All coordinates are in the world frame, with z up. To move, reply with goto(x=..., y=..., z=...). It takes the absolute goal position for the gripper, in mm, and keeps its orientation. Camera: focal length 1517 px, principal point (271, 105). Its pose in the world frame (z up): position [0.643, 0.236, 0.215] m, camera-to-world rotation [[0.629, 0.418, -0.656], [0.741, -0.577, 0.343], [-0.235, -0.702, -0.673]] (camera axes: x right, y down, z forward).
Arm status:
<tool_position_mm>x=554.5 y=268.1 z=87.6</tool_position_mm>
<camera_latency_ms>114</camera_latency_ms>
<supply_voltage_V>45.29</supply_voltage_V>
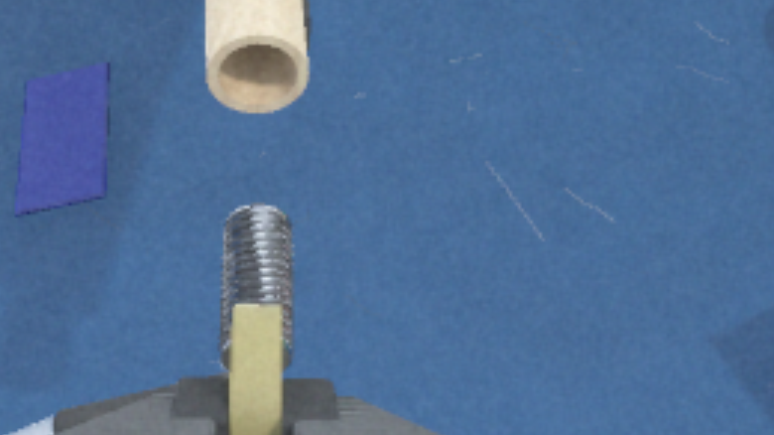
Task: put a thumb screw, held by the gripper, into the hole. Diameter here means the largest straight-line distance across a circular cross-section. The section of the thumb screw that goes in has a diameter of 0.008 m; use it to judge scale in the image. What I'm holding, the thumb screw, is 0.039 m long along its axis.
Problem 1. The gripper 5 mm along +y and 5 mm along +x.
goto(x=559.5, y=273.1, z=87.6)
